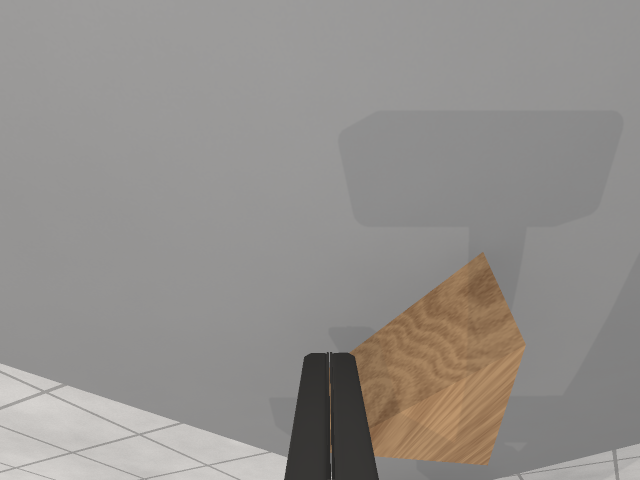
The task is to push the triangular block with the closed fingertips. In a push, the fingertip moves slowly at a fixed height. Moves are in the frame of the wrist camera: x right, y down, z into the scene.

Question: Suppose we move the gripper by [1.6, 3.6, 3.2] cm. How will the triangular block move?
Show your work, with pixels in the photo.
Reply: The push goes from [329, 356] to [368, 423].
In the photo, it goes mostly down.
The center of mass is at [427, 385]. Projected to the push's height, it's at [428, 392].
The push's line passes left of the center of mass.
Pushing down, left of the center of mass, turns it counterclockwise.
Answer: It slides, and turns counterclockwise by about 35° (seen from above).

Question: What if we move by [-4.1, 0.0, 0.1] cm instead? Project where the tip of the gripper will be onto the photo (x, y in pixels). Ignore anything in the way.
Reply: [195, 355]

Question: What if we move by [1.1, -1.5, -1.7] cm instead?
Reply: [375, 319]
